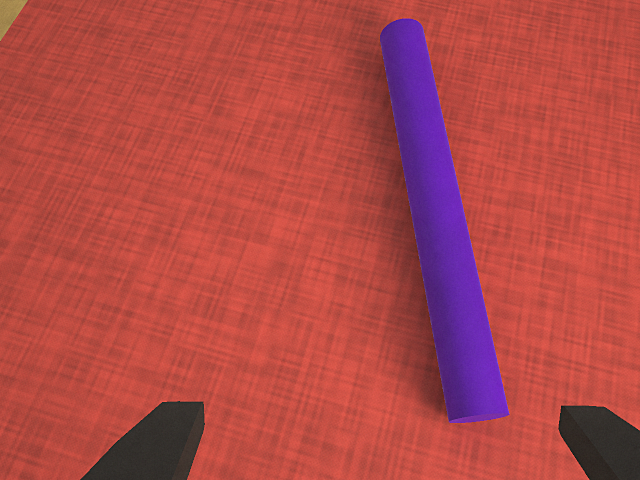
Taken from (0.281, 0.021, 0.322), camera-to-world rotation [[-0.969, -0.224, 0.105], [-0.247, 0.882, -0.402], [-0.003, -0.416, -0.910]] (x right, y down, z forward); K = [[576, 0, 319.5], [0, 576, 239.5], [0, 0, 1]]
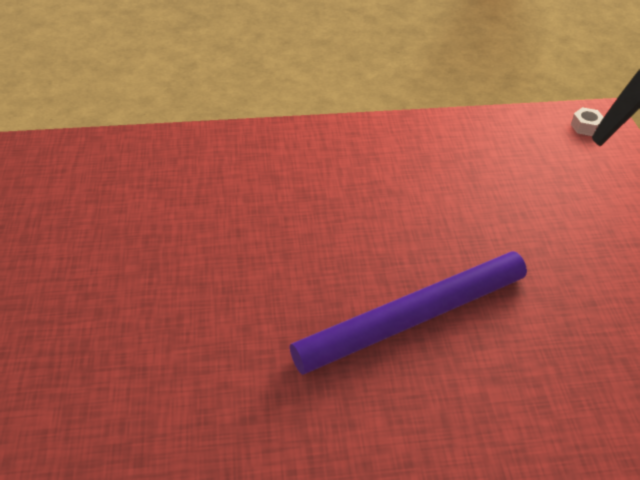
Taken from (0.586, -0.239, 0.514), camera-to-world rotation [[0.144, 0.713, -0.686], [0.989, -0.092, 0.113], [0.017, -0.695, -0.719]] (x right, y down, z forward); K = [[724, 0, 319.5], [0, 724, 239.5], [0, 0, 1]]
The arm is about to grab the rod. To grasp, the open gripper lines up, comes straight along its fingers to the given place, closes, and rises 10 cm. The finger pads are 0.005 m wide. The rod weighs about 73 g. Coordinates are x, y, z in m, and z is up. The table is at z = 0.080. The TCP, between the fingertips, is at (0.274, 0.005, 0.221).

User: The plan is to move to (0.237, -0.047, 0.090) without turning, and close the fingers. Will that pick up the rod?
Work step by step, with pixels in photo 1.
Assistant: Open fingertips: (392, 352) and (540, 353)
Their height above the table: 0.010 m
Way in: clear.
The fingers overlap it by 0.019 m from their tips.
Width at the pads: 0.023 m
Once gripped, the pads press on it about 10° from head-on.
Weight: about 73 g
Center of mass: (434, 197)
The pads can hold that.
Answer: Yes.

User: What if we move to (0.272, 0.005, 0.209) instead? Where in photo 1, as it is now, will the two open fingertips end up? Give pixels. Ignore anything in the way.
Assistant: (228, 425) and (548, 428)

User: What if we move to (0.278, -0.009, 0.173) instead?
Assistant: (242, 378) and (476, 380)
